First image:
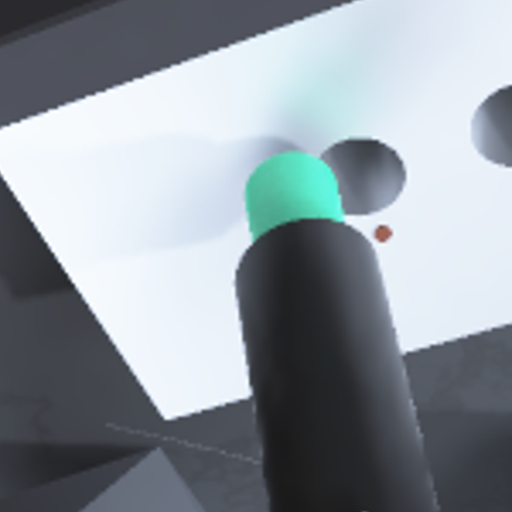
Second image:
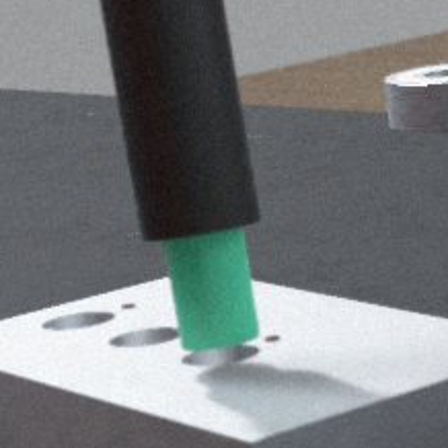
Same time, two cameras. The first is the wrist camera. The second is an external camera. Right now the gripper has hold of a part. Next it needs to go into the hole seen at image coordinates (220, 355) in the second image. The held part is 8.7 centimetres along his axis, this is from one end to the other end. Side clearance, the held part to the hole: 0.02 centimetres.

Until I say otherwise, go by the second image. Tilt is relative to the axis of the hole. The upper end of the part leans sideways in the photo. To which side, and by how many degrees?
Left, 2.6°
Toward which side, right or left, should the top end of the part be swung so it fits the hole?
right
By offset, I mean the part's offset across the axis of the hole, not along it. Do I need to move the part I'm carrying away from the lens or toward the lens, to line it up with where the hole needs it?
I need to move it away from the lens.
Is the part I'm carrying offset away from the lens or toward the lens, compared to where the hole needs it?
It's offset toward the lens.
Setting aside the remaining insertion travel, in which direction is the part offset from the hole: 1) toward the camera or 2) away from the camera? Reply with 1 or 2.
1
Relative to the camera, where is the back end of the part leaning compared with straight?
Away from the camera
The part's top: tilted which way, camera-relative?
Away from the camera.
